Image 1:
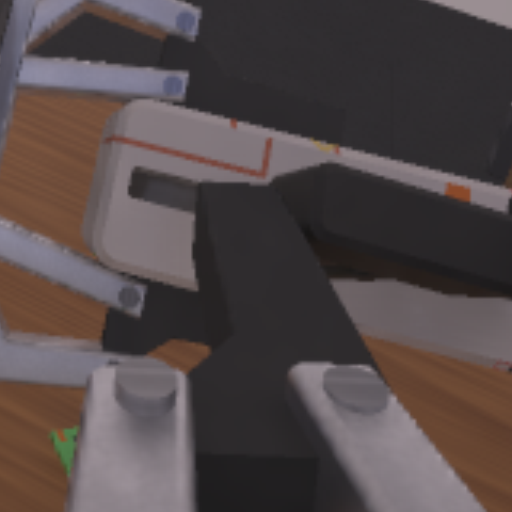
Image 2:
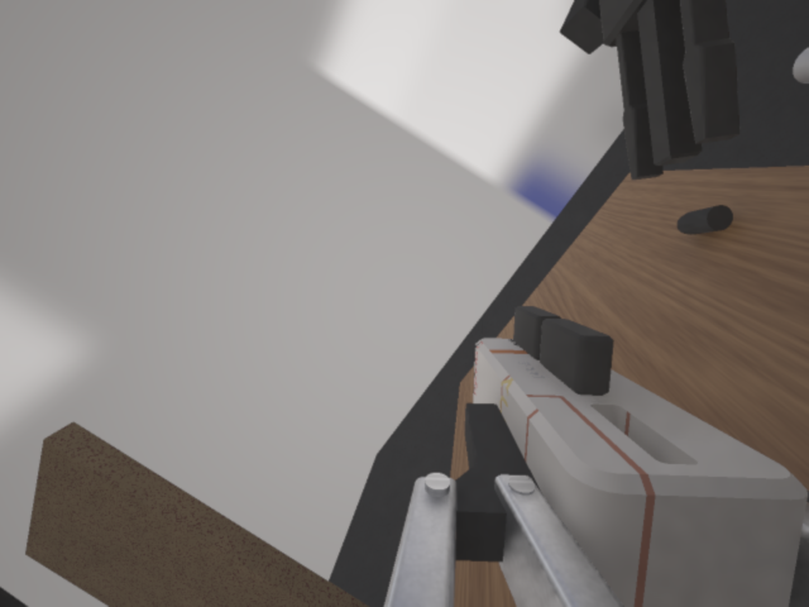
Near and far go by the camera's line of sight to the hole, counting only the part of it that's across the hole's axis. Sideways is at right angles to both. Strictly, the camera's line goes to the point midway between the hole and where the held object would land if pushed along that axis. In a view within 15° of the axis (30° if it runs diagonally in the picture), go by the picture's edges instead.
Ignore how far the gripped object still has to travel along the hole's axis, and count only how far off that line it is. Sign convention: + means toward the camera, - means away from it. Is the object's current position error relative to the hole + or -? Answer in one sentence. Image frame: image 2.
The error is -.
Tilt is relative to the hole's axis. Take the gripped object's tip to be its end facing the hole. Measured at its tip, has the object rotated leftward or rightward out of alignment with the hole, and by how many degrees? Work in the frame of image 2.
Rightward, 10°
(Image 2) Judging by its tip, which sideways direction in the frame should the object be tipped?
Left
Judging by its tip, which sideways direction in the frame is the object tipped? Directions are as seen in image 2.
Right
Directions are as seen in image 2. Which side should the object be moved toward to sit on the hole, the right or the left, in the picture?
left
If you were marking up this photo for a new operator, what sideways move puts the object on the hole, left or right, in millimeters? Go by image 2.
Left, 2.0 mm
